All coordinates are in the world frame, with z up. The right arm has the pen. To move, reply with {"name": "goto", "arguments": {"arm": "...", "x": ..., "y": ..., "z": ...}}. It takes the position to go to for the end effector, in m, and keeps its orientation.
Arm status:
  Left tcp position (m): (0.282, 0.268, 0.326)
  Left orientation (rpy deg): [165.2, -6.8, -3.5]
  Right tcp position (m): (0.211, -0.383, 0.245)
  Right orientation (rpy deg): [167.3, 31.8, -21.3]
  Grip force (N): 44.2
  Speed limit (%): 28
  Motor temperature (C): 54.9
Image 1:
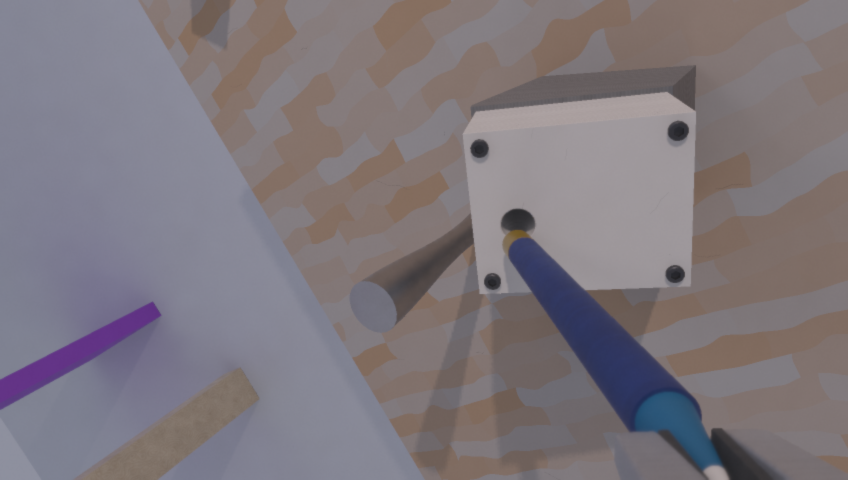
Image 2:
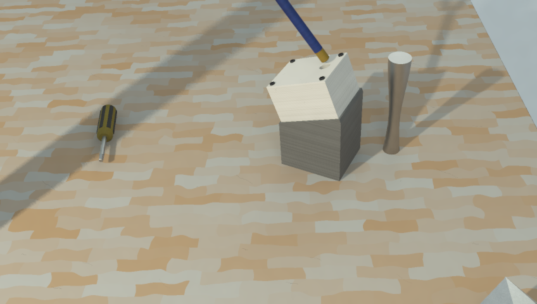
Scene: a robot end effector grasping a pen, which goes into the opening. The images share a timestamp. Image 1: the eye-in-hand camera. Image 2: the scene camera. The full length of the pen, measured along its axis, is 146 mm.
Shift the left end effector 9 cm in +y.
{"name": "goto", "arguments": {"arm": "left", "x": 0.282, "y": 0.358, "z": 0.326}}
